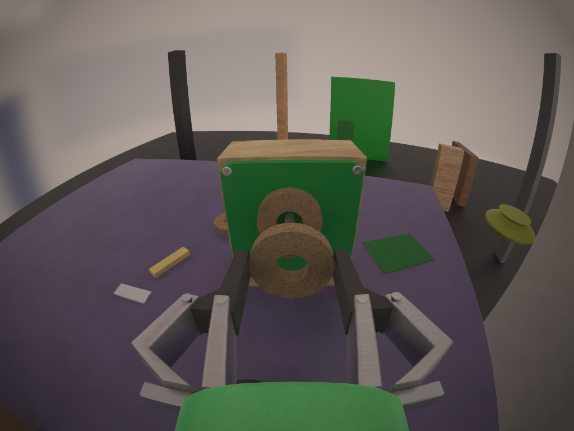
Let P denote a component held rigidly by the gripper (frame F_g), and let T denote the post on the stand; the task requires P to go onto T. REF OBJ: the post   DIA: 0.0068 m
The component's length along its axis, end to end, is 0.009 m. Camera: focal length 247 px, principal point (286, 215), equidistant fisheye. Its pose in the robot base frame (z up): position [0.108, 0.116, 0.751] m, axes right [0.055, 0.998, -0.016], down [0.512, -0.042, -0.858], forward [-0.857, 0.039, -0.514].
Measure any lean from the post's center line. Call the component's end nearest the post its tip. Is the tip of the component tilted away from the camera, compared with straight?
Yes

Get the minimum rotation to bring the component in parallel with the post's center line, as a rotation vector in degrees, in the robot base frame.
[0, 4, 2]

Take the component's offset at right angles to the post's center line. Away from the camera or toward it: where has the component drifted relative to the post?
Toward it

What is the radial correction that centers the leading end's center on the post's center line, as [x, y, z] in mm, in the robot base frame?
[-0.1, -1.4, -1.1]

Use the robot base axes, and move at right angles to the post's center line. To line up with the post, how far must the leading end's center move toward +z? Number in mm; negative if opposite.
-1
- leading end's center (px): (291, 258)
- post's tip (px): (289, 255)
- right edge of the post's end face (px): (295, 254)
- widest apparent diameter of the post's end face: 12 px
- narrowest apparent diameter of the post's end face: 9 px
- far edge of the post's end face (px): (289, 259)
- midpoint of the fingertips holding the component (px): (291, 262)
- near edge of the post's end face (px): (289, 250)
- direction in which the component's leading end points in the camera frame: [0.04, -0.46, 0.89]
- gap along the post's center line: 4 mm
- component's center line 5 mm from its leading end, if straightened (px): (291, 264)
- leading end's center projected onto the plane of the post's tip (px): (291, 253)
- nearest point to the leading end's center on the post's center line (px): (289, 259)
